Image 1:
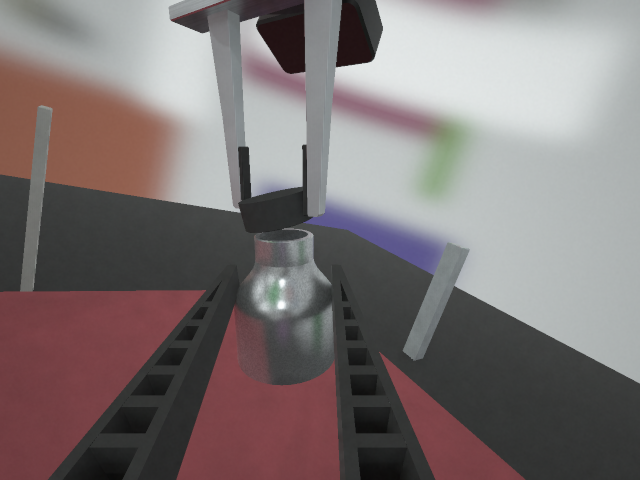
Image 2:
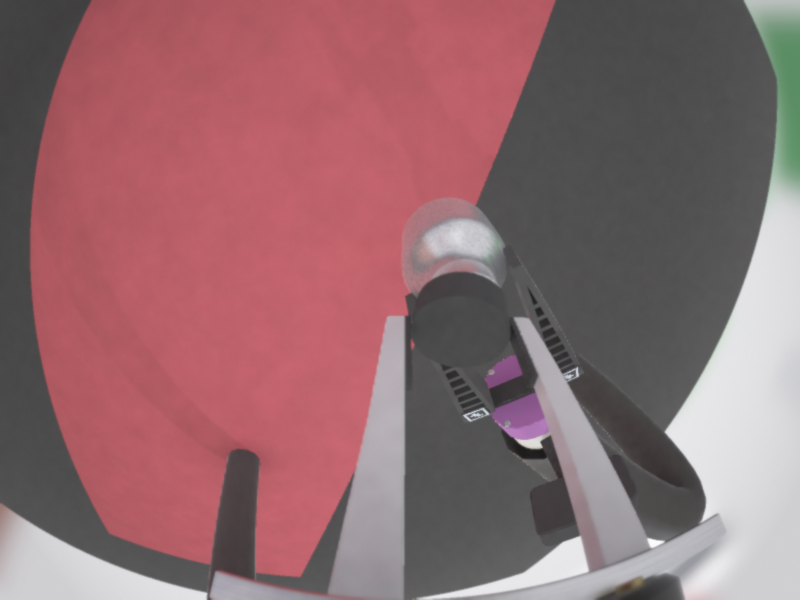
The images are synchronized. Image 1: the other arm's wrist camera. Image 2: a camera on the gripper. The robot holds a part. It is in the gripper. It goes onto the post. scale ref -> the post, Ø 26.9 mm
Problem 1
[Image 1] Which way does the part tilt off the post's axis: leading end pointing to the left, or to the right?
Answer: right

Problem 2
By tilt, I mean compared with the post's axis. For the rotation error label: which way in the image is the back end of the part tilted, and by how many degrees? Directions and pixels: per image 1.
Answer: Left, 12°

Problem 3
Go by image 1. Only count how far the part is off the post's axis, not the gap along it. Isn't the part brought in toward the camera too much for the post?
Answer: No

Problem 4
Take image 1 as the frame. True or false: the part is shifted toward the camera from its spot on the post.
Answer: False
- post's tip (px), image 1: [284, 234]
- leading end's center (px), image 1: [280, 222]
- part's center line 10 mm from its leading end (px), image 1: [275, 201]
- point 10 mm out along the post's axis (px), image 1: [283, 212]
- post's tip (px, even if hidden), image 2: [467, 305]
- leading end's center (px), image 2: [461, 309]
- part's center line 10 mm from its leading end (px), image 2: [460, 329]
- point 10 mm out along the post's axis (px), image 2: [471, 321]
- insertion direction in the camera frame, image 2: [0.01, -0.54, 0.84]
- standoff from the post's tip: 5.1 mm
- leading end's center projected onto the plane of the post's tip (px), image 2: [459, 301]
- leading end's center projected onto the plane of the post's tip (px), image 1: [280, 233]

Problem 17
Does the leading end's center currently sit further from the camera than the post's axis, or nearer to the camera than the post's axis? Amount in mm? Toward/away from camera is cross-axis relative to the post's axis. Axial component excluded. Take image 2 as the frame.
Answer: 2.6 mm nearer

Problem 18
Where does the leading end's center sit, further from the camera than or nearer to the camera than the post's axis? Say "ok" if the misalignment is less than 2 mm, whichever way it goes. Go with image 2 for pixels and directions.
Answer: nearer
